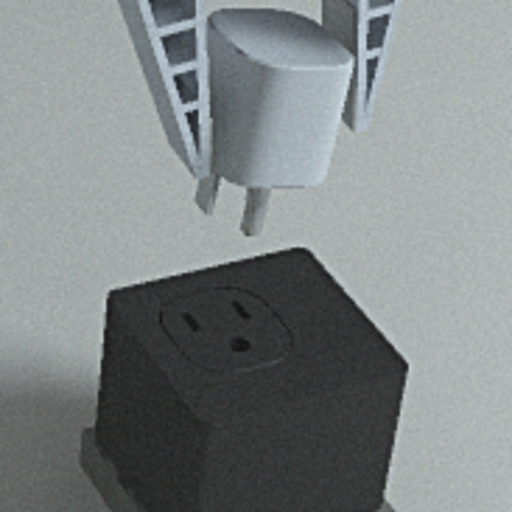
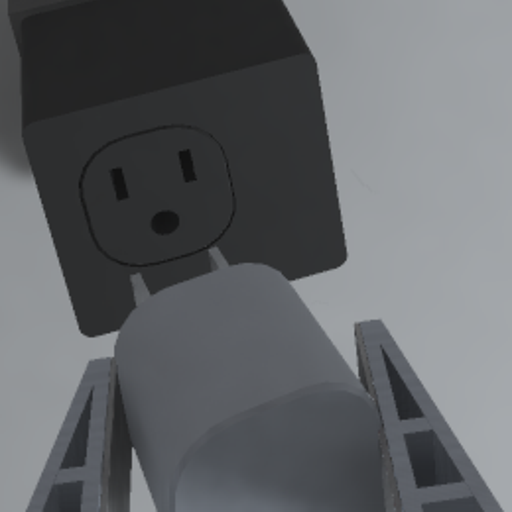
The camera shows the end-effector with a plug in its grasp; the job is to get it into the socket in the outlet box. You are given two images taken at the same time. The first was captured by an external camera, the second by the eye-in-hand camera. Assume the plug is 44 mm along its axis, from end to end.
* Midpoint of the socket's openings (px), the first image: (226, 329)
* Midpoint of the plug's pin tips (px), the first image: (238, 219)
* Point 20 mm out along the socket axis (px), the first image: (235, 258)
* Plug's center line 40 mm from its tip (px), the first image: (277, 52)
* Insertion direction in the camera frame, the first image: [-0.09, 0.80, 0.60]
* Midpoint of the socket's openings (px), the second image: (158, 197)
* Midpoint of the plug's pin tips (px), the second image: (181, 304)
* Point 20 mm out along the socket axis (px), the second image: (174, 268)
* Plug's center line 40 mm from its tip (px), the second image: (275, 484)
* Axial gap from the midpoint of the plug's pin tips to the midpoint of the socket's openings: 0.0297 m
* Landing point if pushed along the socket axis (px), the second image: (157, 193)
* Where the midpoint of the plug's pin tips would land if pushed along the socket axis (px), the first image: (224, 326)
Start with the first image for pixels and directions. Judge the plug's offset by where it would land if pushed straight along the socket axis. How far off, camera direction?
0.9 mm too far from the camera.
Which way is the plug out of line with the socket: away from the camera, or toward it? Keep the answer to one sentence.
It is out of line away from the camera.
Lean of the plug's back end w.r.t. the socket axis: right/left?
Right
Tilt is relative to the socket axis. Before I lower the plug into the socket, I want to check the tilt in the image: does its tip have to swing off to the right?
Yes
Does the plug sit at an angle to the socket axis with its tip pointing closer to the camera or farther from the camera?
Closer
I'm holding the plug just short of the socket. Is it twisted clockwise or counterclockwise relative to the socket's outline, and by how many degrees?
Clockwise, 3.1 degrees.
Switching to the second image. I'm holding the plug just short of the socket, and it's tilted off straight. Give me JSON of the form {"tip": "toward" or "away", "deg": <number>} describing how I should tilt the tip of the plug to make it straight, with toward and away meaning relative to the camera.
{"tip": "toward", "deg": 5.6}
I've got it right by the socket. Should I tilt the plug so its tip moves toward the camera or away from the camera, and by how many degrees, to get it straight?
Tip toward the camera, 5.6°
